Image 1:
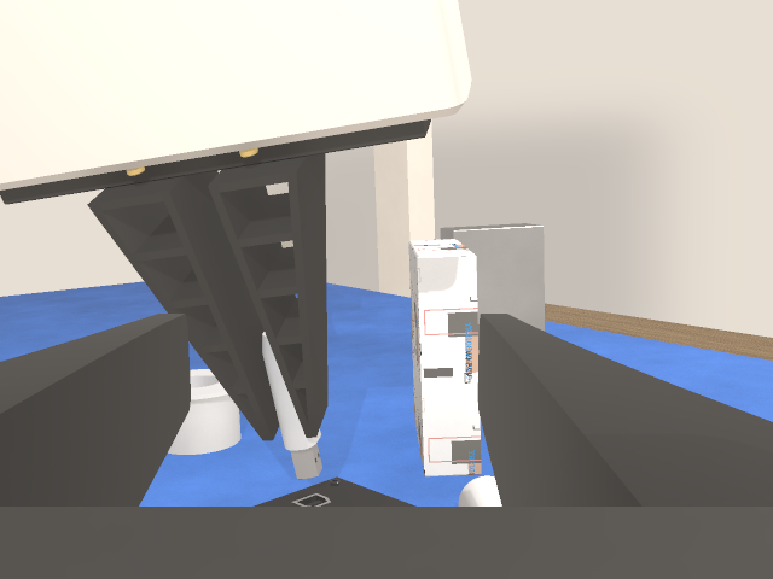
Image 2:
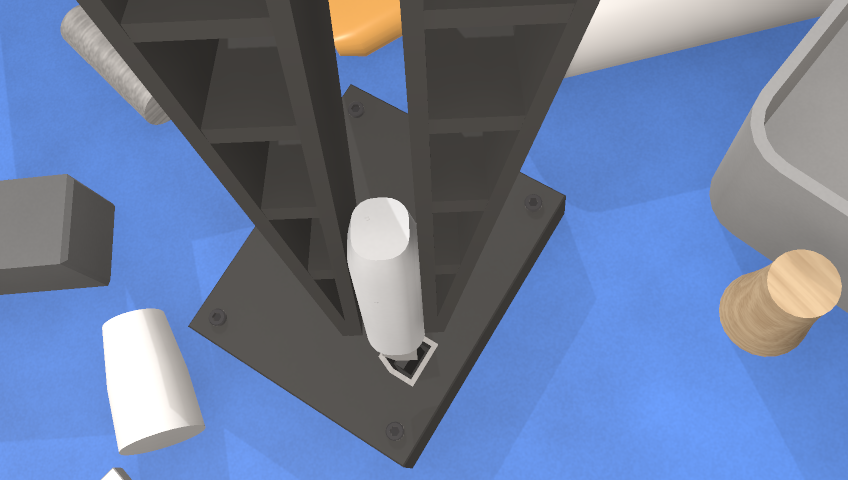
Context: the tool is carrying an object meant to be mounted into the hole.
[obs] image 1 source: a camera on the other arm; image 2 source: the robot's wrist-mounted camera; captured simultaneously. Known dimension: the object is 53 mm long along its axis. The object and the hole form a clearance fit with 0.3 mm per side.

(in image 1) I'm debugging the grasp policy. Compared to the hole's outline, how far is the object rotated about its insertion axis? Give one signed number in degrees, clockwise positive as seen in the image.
-35°
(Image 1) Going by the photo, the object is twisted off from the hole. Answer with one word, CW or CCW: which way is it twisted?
CCW
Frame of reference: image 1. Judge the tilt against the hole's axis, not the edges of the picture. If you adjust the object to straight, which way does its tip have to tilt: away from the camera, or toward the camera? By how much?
Toward the camera, 7 degrees
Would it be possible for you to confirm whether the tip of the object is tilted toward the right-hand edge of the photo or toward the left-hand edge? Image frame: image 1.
It is tilted toward the right-hand edge.
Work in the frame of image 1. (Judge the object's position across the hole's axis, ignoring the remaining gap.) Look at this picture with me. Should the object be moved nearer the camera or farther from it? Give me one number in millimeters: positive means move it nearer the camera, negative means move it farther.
-0.6 mm
